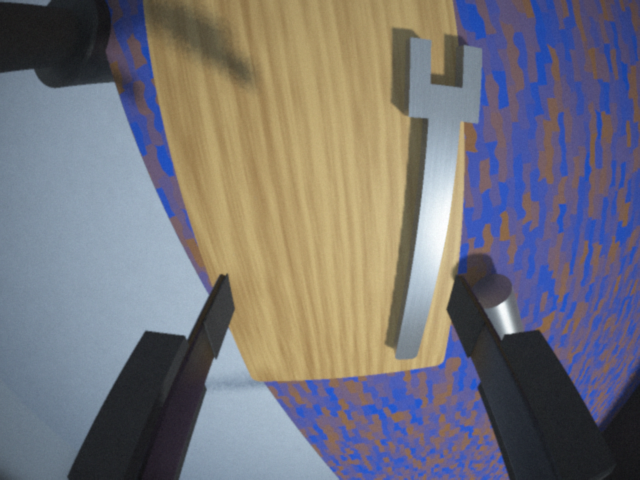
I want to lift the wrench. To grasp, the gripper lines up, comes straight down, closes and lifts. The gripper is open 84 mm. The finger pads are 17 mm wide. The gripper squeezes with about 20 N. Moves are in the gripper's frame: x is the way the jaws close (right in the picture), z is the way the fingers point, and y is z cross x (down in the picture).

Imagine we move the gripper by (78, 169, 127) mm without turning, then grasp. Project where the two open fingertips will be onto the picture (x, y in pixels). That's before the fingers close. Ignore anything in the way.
(367, 348) and (443, 345)

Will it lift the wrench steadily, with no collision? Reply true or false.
false

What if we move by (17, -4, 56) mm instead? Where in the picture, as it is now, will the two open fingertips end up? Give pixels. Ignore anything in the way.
(291, 221) and (446, 223)

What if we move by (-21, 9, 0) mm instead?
(187, 306) and (395, 312)

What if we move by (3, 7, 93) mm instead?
(276, 213) and (405, 214)

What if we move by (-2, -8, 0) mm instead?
(222, 274) and (449, 275)
